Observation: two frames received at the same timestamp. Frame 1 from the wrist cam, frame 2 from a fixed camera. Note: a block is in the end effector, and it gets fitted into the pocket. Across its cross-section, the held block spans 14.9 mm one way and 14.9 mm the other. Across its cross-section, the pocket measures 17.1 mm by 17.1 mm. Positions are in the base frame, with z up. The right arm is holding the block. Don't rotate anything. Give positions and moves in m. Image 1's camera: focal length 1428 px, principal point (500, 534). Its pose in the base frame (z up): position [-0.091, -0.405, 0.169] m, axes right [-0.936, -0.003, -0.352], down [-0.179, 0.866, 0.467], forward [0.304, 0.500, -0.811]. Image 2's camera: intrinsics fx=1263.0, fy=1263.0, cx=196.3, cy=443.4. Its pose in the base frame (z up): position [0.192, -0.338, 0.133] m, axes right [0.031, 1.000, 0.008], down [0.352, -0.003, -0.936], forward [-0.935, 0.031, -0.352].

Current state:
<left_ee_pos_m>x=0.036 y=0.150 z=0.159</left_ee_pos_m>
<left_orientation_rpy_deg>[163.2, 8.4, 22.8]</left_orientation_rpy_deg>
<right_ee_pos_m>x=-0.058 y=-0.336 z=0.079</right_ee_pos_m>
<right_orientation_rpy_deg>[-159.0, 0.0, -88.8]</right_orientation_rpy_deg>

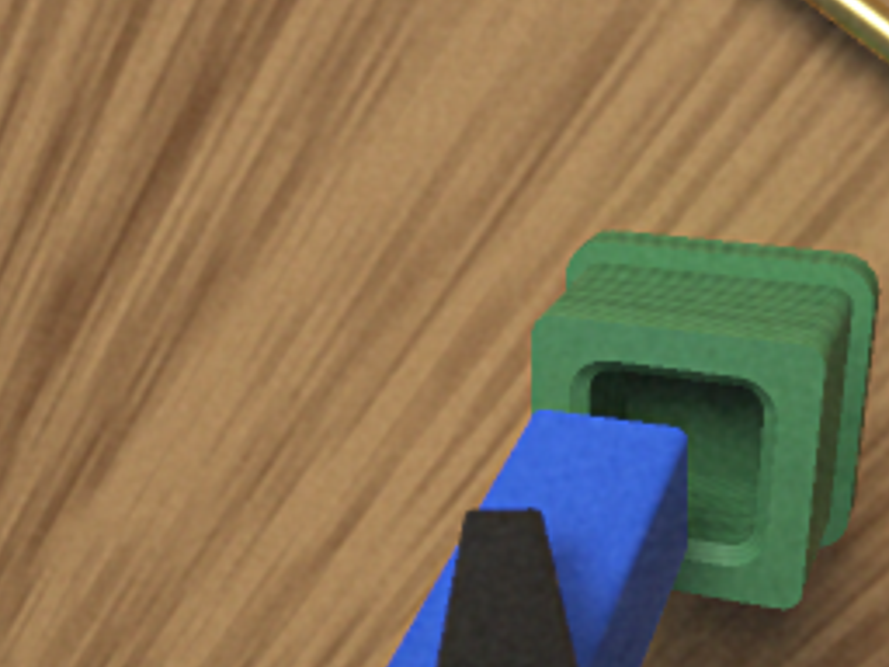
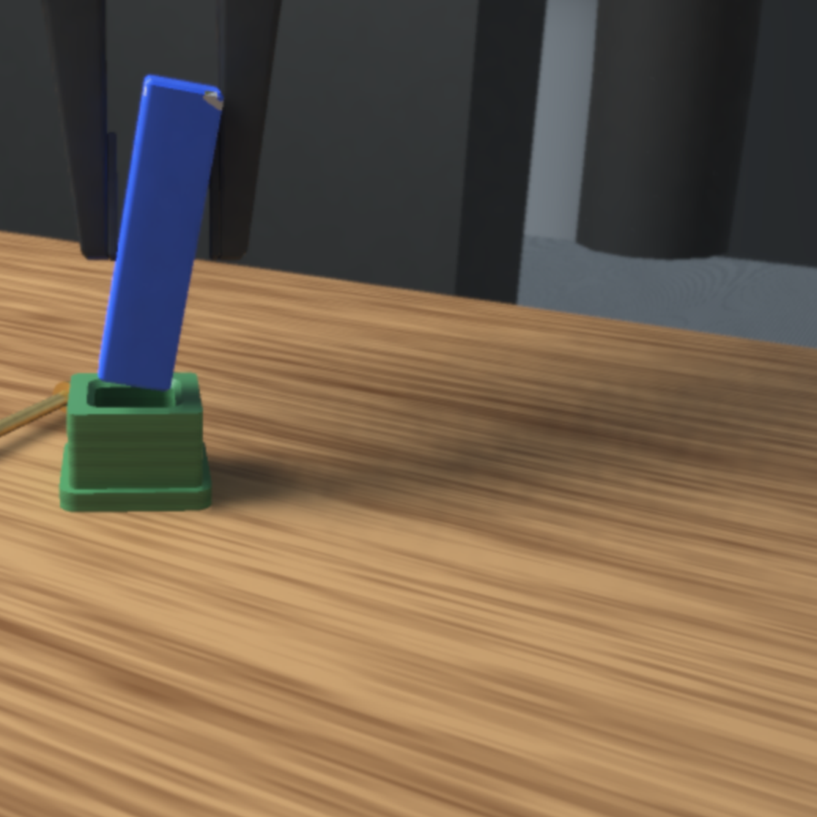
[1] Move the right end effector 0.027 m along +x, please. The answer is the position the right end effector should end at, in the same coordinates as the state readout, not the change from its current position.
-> x=-0.031 y=-0.336 z=0.079

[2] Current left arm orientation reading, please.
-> [163.2, 8.4, 22.8]
